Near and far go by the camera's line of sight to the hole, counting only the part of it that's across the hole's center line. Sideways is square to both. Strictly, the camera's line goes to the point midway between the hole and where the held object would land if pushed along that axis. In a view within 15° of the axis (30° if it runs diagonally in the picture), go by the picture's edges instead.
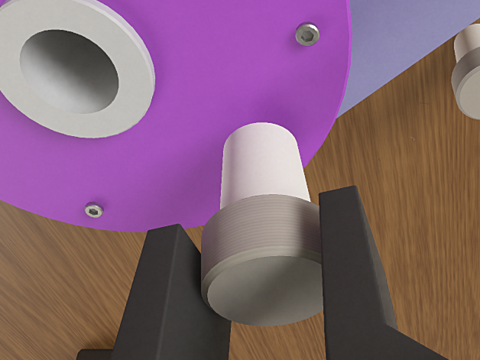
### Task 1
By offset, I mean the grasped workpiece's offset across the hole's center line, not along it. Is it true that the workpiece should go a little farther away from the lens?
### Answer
No
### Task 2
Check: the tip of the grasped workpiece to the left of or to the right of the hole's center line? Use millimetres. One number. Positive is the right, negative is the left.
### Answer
37.0
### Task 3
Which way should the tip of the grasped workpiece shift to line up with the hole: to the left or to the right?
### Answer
left
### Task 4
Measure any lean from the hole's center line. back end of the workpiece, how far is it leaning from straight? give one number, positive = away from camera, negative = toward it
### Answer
+2°
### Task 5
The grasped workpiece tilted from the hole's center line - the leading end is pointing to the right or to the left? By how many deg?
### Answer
left, 8°
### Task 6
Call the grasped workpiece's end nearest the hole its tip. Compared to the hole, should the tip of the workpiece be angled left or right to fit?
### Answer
Right.
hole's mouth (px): [69, 74]
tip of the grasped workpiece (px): [260, 150]
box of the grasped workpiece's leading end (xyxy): [223, 122, 297, 176]
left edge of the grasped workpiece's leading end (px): [224, 143]
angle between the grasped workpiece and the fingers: 6°
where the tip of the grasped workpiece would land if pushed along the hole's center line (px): [261, 141]
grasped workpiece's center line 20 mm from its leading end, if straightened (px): [253, 225]
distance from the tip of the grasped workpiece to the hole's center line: 37.1 mm
